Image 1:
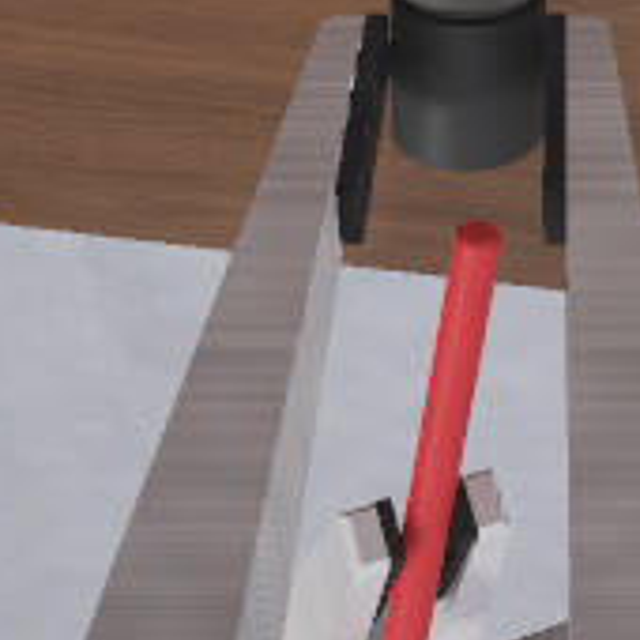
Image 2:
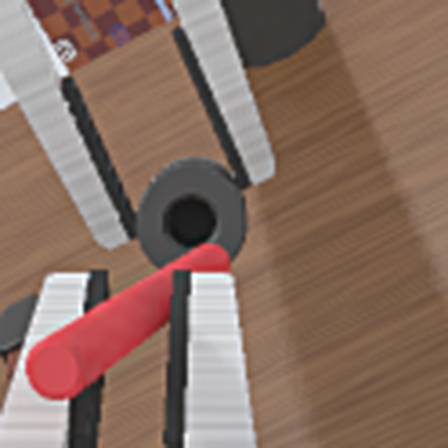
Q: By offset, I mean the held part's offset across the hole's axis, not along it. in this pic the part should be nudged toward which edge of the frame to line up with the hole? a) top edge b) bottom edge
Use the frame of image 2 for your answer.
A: a
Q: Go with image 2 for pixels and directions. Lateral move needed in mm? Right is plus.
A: -3 mm
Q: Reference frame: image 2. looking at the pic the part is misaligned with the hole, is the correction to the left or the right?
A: to the left
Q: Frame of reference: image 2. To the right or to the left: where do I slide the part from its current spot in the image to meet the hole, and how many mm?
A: To the left, 3 mm
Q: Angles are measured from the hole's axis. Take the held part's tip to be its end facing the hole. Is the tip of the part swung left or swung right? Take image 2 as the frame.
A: It's swung right.
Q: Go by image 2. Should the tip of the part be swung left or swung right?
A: It should be swung left.
